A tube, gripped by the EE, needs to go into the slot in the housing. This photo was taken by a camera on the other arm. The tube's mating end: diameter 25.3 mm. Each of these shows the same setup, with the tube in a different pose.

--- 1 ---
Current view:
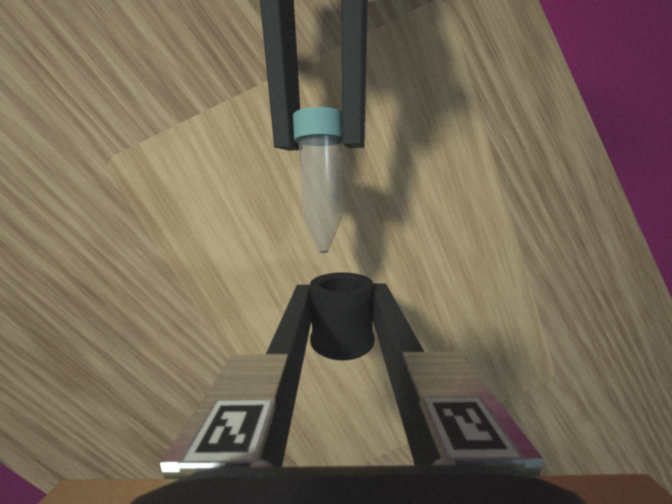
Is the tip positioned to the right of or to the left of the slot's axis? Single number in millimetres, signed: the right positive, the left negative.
-11.1
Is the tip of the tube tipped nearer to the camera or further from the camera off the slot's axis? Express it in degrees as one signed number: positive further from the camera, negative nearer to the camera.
0
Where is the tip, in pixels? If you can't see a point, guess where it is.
(323, 251)
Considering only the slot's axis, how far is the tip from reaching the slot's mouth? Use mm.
17.5 mm

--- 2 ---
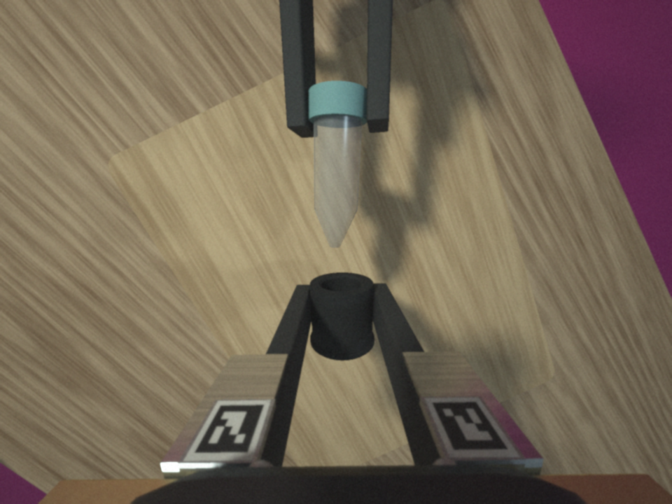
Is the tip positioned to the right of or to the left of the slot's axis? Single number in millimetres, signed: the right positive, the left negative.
-3.8
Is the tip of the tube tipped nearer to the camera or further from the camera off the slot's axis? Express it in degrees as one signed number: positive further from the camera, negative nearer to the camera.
4
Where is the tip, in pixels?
(334, 246)
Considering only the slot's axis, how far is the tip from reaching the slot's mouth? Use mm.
23.3 mm

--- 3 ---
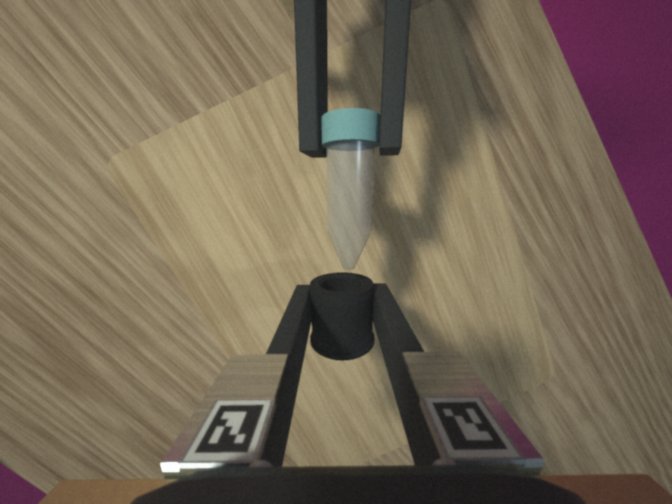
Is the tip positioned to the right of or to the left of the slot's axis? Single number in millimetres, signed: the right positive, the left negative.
4.6
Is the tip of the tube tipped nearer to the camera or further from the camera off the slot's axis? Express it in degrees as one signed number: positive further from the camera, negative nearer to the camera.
1
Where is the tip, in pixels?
(348, 268)
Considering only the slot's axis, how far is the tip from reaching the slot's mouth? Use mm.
10.8 mm

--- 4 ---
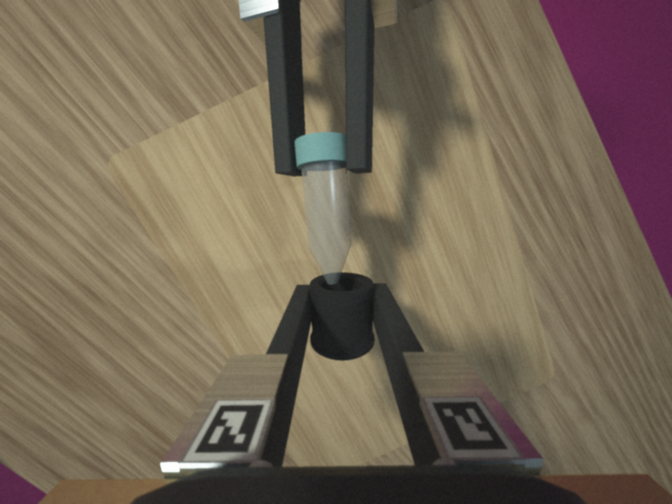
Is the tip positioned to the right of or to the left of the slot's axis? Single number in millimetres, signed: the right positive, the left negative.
-5.6
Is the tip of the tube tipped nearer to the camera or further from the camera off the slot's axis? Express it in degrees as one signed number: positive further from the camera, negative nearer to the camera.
-4
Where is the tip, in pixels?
(332, 282)
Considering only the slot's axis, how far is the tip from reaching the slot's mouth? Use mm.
1.8 mm

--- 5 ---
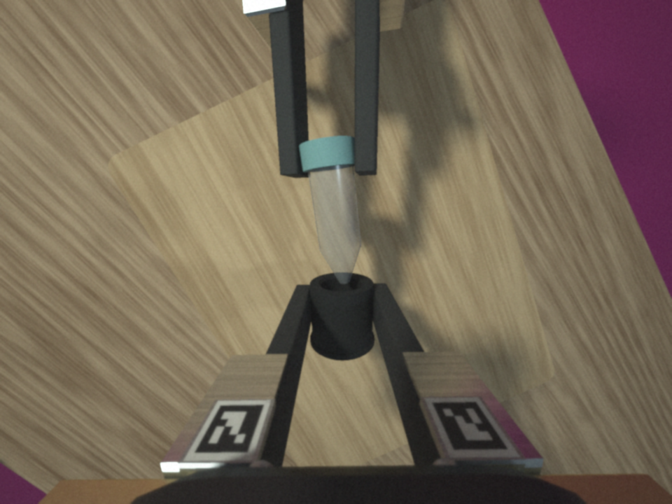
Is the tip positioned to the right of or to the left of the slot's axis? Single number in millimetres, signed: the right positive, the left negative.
2.0
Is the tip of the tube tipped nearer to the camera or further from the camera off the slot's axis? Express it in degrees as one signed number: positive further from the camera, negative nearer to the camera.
2
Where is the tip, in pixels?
(344, 281)
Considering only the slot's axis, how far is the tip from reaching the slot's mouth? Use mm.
0.5 mm

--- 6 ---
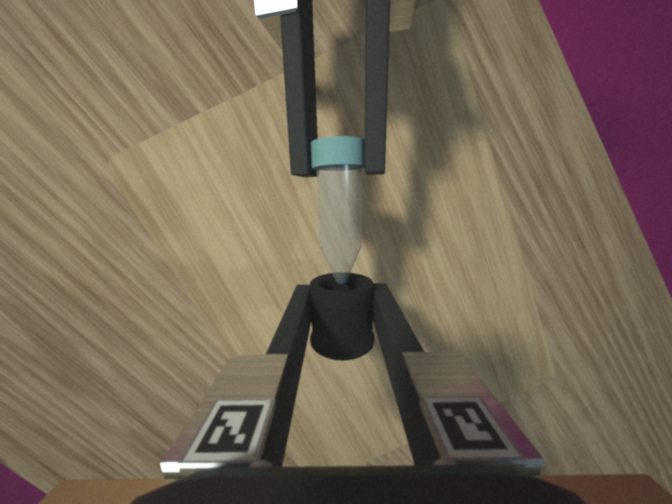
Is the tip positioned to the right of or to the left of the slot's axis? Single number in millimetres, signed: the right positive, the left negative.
0.0
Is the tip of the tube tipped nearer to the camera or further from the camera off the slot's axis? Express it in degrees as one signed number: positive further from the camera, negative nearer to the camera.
0
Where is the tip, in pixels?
(341, 281)
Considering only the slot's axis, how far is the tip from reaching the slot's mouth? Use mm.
0.6 mm

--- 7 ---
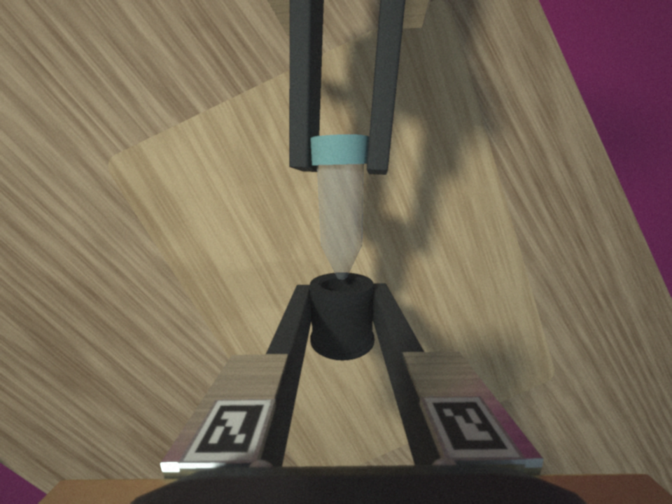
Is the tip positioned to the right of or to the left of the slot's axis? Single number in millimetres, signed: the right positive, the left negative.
0.4
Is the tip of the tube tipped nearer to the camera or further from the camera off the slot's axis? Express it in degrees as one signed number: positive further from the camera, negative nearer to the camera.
7
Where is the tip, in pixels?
(342, 277)
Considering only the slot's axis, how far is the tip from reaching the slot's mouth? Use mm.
2.2 mm

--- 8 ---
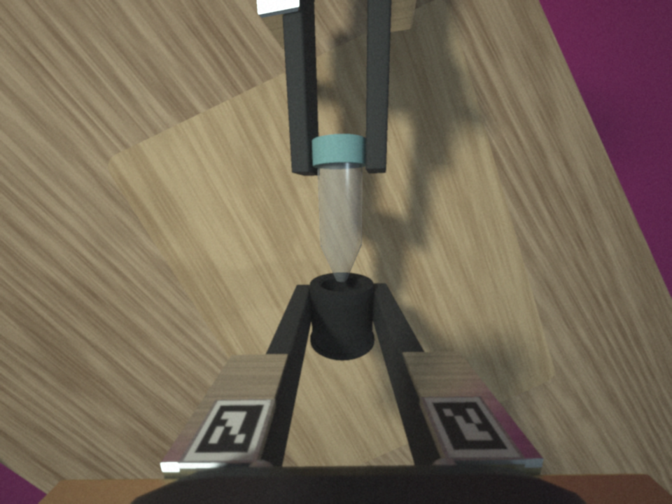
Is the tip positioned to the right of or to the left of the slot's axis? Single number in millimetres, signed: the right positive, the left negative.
0.0
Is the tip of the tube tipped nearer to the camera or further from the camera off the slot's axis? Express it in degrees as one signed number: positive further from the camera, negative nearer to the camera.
0
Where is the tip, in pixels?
(341, 280)
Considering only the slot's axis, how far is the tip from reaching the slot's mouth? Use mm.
1.5 mm
